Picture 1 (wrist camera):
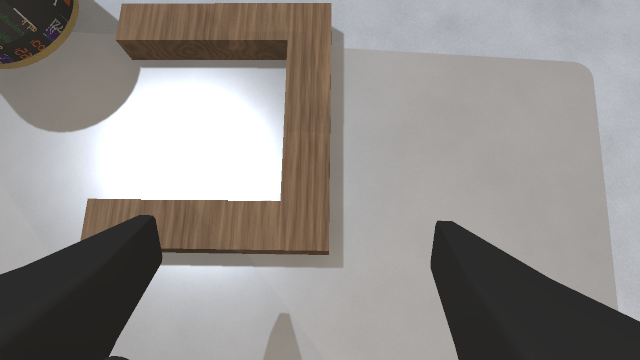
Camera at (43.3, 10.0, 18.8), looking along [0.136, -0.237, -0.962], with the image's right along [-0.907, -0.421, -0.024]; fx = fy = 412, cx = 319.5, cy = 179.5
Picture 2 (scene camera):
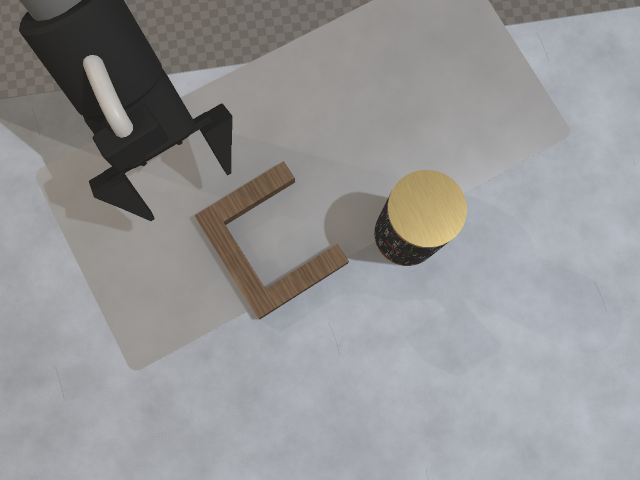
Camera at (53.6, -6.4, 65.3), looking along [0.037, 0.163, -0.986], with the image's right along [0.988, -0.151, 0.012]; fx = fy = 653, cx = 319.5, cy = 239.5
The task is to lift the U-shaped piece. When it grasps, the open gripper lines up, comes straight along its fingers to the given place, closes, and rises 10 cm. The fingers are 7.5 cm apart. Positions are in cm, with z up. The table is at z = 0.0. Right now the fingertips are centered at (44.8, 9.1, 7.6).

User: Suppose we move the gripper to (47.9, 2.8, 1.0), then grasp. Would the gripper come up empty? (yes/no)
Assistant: no
